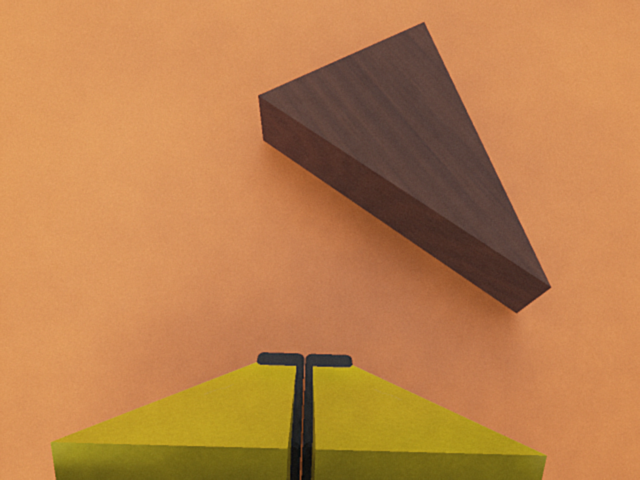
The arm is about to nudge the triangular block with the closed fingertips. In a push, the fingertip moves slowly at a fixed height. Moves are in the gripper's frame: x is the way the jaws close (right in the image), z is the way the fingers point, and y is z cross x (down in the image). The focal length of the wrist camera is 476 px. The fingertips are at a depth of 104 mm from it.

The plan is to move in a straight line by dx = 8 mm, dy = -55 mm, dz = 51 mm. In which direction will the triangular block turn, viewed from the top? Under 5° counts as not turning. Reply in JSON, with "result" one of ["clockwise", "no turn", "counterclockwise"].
{"result": "clockwise"}

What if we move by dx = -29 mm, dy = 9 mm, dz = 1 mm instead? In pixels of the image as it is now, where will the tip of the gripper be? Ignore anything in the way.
(175, 400)

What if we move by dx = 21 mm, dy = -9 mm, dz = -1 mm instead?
(404, 339)

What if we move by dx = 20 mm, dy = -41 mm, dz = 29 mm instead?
(389, 168)

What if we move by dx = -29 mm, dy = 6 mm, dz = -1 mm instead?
(168, 393)
